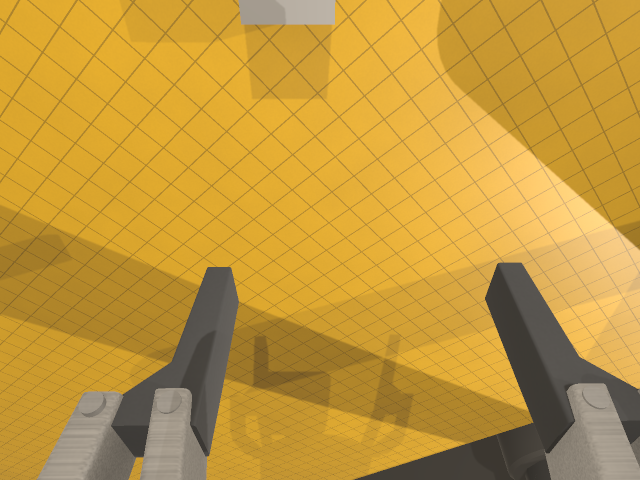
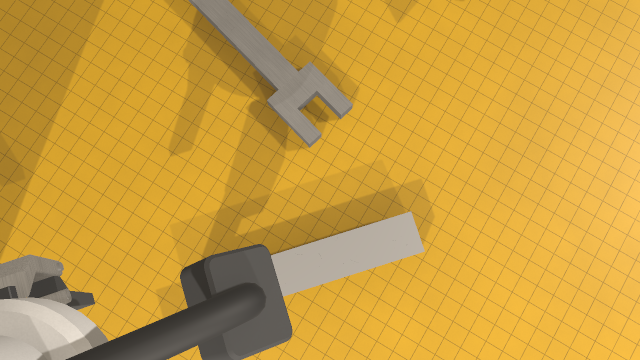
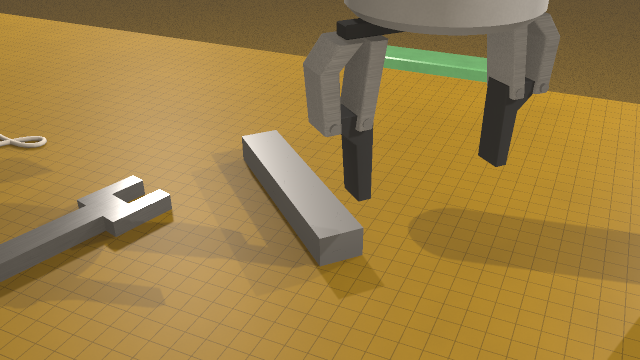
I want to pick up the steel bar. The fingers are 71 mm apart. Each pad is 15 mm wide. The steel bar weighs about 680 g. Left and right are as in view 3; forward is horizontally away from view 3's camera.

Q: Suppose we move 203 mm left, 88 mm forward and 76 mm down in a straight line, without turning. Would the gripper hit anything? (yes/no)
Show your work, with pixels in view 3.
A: Path of the gripper's tip: [427, 175] to [98, 212]
Height above the table: 80 mm to 4 mm
After 211 mm, a finger hits the wrench at [64, 228].
Answer: yes
